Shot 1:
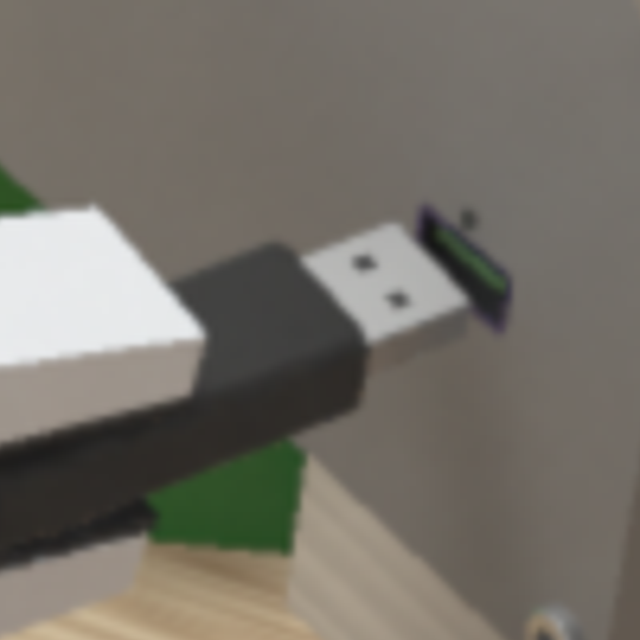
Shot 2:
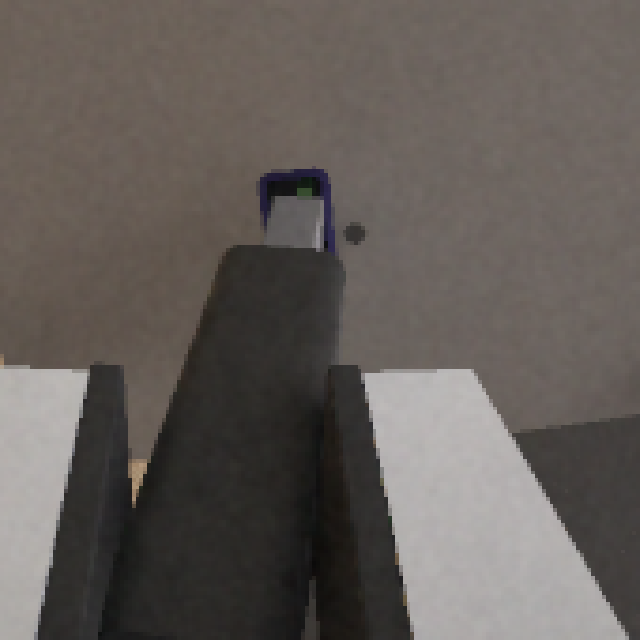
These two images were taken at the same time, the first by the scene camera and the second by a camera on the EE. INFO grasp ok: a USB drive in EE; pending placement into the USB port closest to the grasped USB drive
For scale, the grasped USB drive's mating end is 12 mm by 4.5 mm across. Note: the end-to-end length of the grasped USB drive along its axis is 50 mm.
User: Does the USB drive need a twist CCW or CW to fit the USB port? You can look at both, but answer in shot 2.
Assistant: It needs a 7° twist CCW.
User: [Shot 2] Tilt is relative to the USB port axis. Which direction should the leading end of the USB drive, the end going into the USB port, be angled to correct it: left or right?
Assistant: left
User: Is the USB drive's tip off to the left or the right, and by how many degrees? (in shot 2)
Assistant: The right, 6°
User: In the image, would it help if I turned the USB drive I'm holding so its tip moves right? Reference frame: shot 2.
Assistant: No
